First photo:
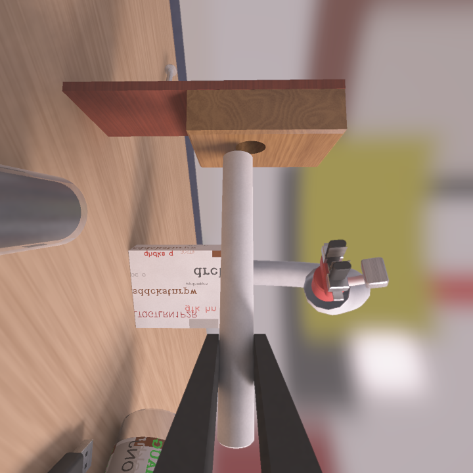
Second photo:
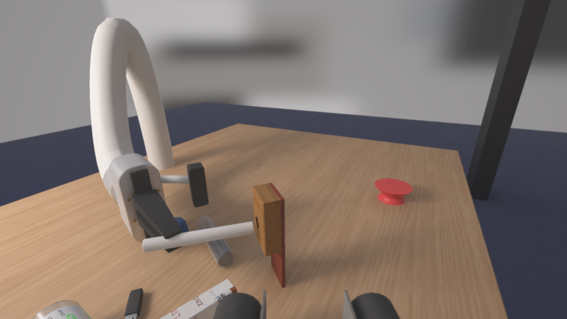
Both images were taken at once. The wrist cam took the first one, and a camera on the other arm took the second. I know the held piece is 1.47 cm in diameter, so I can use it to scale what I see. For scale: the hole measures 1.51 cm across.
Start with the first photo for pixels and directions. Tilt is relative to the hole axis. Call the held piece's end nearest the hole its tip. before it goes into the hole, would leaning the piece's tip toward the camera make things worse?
no

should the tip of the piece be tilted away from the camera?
no

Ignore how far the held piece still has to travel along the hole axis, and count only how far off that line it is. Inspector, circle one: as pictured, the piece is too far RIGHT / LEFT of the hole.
Left
